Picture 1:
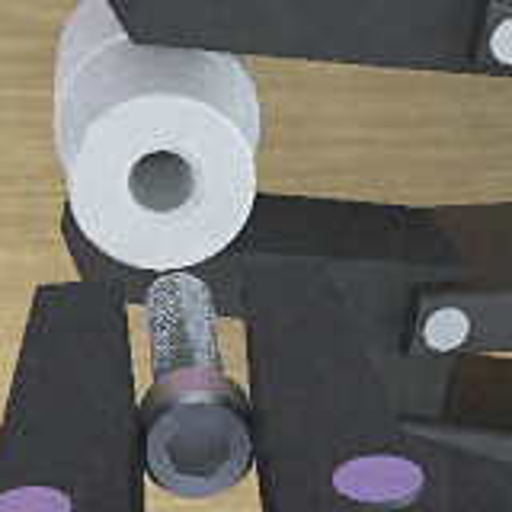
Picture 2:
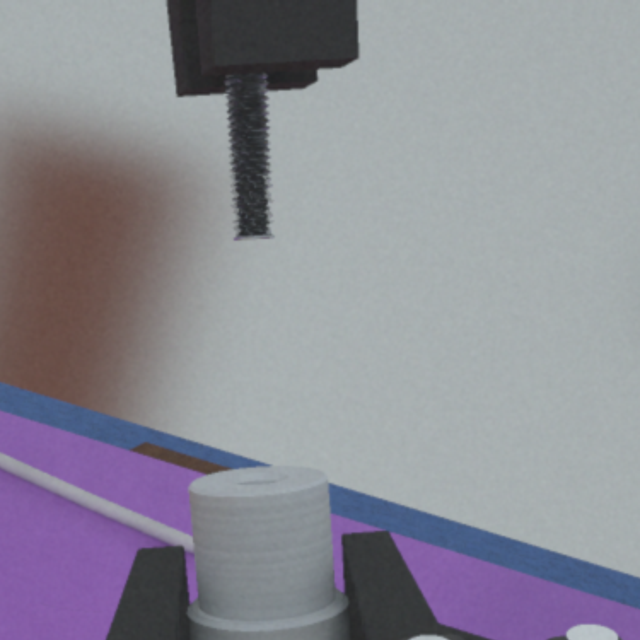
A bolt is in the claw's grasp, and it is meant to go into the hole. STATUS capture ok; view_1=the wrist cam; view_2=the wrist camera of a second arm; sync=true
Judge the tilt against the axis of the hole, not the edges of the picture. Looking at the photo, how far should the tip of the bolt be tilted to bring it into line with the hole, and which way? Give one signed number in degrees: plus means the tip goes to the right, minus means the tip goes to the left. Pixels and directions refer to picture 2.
2°

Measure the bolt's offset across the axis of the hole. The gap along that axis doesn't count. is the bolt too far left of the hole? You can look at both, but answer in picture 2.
no

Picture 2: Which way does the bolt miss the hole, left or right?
right

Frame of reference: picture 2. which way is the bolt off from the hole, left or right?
right
